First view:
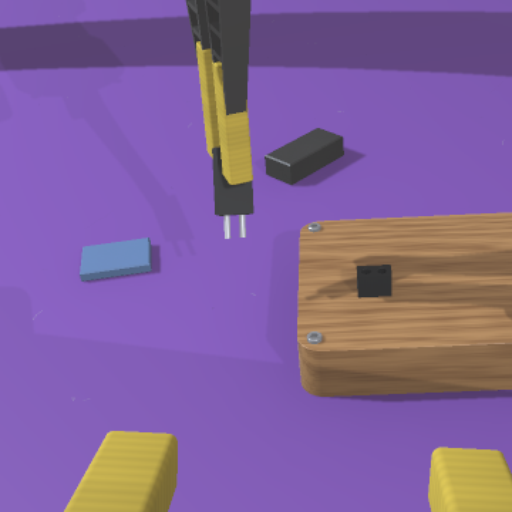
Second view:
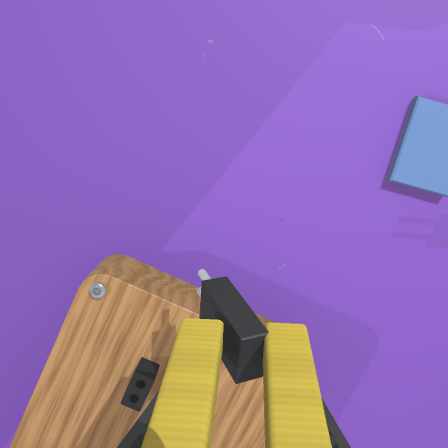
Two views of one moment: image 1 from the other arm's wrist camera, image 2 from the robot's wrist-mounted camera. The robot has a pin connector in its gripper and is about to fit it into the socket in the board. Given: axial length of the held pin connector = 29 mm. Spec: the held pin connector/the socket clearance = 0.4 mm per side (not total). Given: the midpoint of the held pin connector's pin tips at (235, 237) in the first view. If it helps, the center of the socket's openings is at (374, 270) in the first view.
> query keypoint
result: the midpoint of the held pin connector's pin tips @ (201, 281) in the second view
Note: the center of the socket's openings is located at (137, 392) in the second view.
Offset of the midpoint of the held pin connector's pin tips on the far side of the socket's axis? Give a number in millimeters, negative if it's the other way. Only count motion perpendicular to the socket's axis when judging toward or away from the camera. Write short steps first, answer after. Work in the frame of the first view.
The first view: leading end at (235, 237), socket at (374, 270)
The second view: leading end at (201, 281), socket at (137, 392)
Let g be the gap along the axis, d the offset away from the first view's camera, and s the offset to the right in the first view
s ≈ -44.1 mm
In the first view it looks 11.2 mm out along the axis: 0.81 g + 0.58 d + 0.06 s = 11.2
In the second view it looks 4.9 mm across the axis (right is positive): 1.0 d - 0.02 s = 4.9
Solving: g = 14.2 mm, d = 4.0 mm
Answer: 4.0

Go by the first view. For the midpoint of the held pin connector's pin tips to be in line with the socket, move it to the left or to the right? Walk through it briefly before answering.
Leading end at (235, 237), socket at (374, 270)
Gap along the axis ≈ 14.2 mm
Pushed straight in, it lands at (239, 273)
Its miss has a component of 134.1 px to the left
Scale that way ≈ 3.04 px/mm
Offset = 134.1 / 3.04 = 44.1 mm
Answer: Right

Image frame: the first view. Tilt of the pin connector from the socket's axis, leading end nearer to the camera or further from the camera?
Nearer

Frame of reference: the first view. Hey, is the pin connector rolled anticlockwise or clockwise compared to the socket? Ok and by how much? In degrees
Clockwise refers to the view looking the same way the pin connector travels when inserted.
23° anticlockwise

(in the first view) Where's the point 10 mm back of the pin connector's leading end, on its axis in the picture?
(234, 206)

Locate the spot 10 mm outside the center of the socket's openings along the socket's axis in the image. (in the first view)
(373, 245)

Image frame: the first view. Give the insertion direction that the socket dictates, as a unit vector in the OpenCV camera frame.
[0.05, 0.84, 0.54]

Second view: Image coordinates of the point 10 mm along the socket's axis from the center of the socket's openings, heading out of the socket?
(129, 413)

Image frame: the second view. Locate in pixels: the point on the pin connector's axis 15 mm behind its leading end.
(225, 317)

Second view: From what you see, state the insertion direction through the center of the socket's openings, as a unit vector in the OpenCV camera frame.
[0.00, -0.19, 0.98]

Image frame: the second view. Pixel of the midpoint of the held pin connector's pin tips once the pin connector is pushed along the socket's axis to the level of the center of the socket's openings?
(206, 262)
